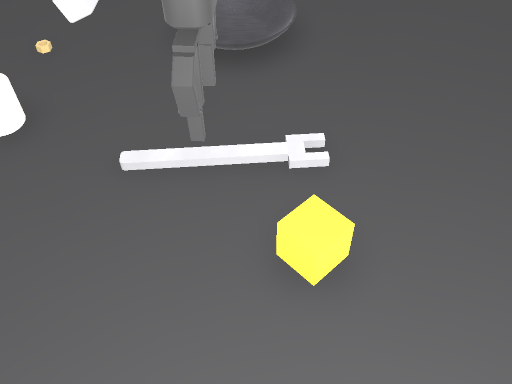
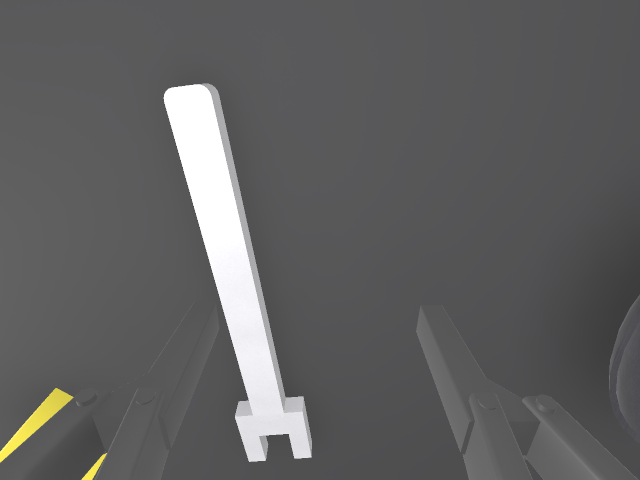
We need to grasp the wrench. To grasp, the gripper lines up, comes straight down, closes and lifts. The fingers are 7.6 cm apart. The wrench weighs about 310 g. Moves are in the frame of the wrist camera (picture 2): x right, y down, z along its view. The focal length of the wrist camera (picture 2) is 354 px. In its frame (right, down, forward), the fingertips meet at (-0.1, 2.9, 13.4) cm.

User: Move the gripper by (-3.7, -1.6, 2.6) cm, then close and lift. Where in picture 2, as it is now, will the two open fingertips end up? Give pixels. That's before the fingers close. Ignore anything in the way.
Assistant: (152, 267) and (321, 270)

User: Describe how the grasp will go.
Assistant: It's held firmly, and lifts cleanly.
